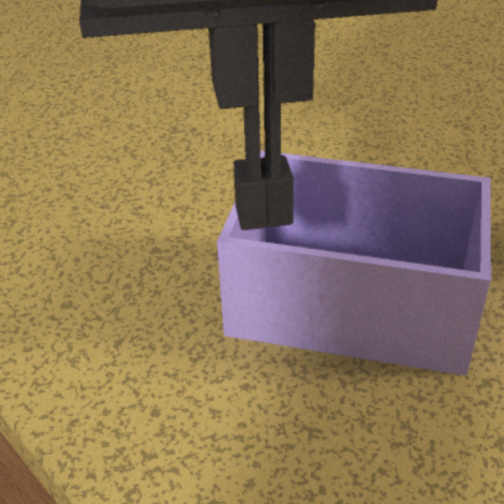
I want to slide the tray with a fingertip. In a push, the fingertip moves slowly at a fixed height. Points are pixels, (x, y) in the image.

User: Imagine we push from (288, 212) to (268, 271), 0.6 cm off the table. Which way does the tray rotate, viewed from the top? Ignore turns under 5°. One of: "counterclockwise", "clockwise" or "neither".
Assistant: counterclockwise
